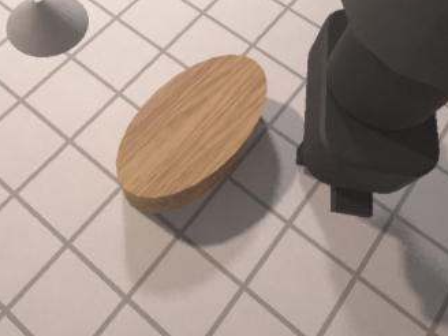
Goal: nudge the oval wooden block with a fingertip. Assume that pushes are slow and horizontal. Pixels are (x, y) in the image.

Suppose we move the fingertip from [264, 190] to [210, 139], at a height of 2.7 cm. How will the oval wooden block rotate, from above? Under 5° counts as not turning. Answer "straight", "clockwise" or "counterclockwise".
straight
